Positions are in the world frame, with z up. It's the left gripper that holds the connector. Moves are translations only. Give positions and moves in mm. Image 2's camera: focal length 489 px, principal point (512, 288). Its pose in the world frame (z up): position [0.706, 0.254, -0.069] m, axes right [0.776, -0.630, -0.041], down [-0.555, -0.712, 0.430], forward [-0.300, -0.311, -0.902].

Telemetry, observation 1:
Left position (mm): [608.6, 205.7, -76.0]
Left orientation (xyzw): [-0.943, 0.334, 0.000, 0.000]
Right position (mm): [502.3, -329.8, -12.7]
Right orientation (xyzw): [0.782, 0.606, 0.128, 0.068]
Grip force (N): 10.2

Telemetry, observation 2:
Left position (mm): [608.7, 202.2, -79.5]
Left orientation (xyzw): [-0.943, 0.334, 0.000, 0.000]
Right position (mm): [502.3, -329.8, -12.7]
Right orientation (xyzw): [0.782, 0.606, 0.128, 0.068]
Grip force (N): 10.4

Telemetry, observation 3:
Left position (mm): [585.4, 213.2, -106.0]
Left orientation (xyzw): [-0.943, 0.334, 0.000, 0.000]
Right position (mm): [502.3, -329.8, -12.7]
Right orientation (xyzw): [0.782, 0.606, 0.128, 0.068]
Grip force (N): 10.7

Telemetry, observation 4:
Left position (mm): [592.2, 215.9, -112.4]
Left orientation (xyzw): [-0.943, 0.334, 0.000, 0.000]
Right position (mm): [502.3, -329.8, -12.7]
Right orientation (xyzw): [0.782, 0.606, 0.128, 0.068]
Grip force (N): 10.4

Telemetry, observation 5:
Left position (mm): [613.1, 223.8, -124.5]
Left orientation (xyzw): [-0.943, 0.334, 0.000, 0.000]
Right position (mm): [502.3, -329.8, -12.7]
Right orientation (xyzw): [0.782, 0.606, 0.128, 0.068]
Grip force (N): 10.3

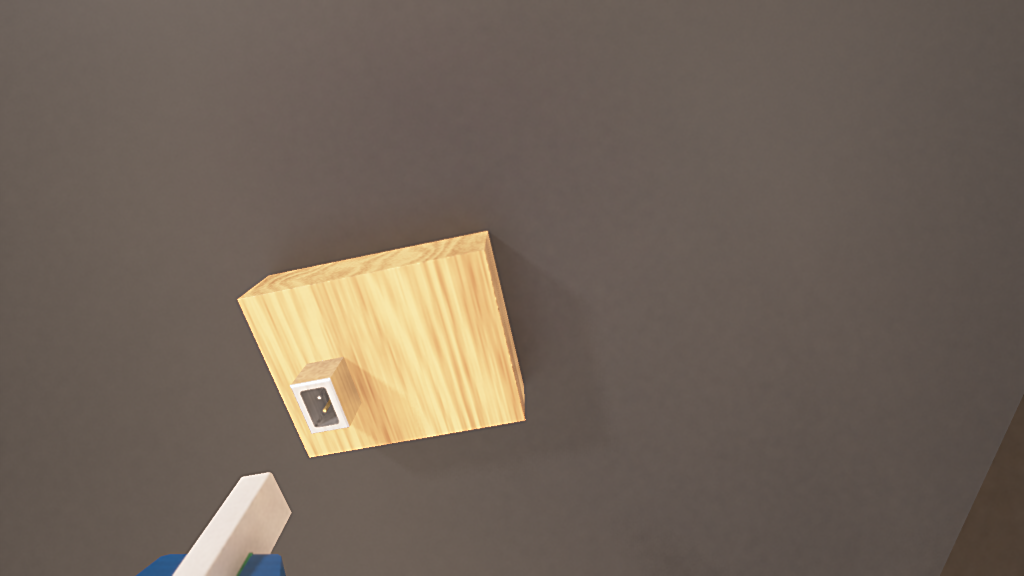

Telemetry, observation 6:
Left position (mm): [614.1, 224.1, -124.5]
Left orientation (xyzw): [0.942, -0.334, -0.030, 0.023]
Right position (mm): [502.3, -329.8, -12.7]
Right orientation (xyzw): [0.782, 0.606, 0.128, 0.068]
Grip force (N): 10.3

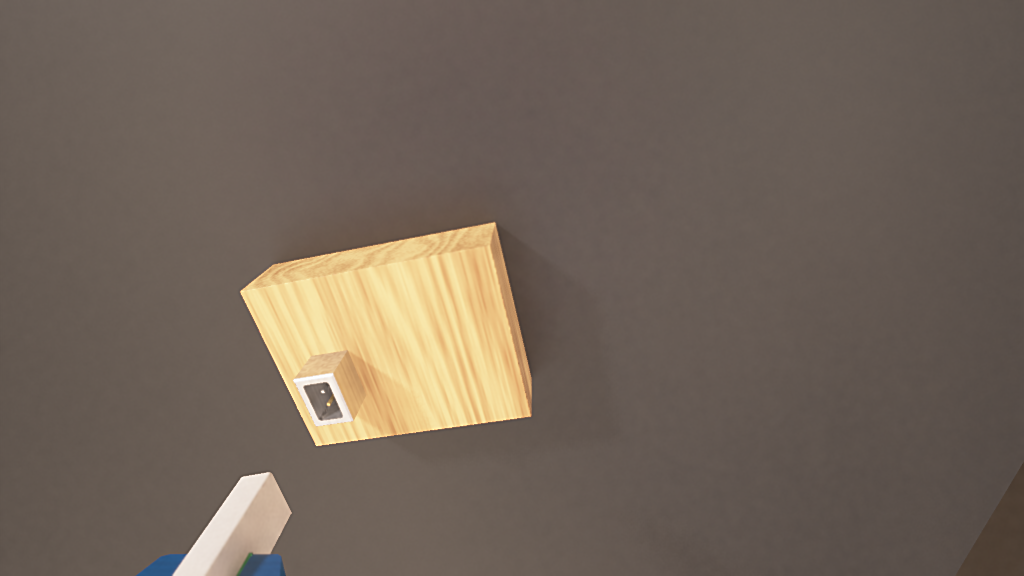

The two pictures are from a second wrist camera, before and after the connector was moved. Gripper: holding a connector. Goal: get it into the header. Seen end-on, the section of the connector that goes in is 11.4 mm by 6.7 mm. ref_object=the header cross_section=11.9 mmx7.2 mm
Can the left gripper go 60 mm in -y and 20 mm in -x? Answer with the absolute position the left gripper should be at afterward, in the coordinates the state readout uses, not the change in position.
[594.1, 164.1, -124.5]
